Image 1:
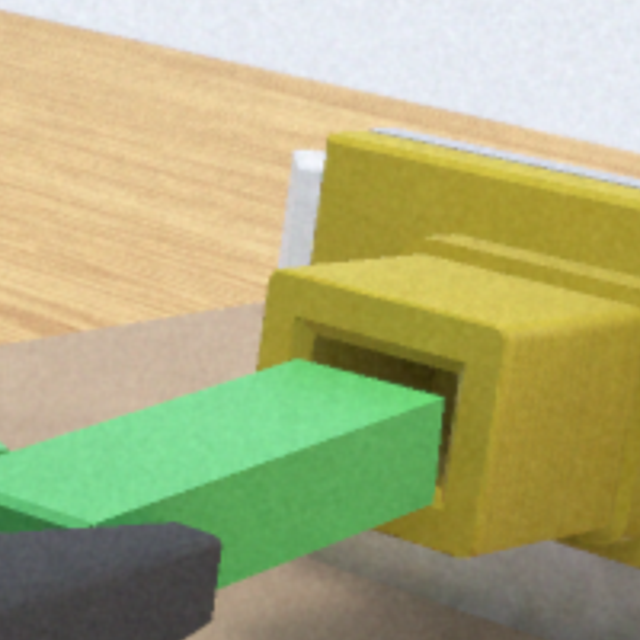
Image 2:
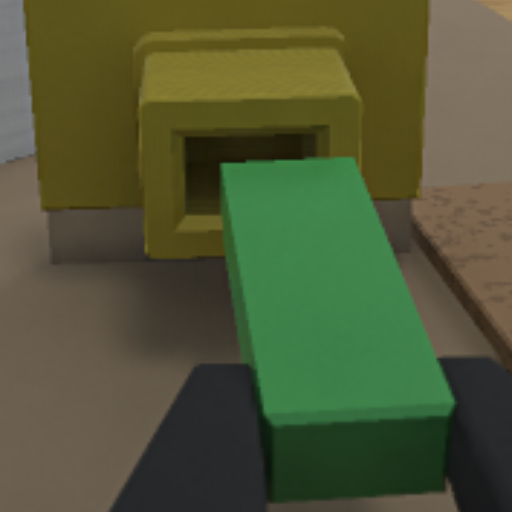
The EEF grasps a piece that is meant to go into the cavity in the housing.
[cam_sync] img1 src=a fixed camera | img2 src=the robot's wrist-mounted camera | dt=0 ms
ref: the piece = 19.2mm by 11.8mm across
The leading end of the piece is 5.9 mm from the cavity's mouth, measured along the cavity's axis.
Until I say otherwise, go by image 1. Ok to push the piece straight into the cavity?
No. Swing the piece's rear end 7° toward the top of the picture, pivoting on its tip. Move the piece 1.9 mm toward the top of the picture and 4.5 mm to the far side. Then slide it straight in.
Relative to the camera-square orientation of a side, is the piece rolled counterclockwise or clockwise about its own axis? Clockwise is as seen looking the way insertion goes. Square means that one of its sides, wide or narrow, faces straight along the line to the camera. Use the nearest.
Clockwise
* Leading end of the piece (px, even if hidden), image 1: (369, 428)
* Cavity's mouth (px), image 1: (367, 411)
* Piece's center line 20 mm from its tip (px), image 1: (256, 469)
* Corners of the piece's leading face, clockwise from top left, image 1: (307, 366), (440, 402), (432, 492), (301, 453)
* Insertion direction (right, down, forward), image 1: [0.71, -0.18, 0.68]
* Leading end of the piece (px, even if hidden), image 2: (286, 193)
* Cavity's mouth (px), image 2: (251, 179)
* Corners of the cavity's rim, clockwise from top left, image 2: (183, 141), (318, 137), (317, 216), (185, 220)
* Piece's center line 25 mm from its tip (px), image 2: (311, 284)
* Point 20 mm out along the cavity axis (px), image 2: (258, 232)
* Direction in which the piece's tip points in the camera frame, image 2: [-0.06, -0.46, 0.88]
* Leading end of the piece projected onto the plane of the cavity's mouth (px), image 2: (283, 179)
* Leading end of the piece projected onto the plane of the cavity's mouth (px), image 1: (402, 423)
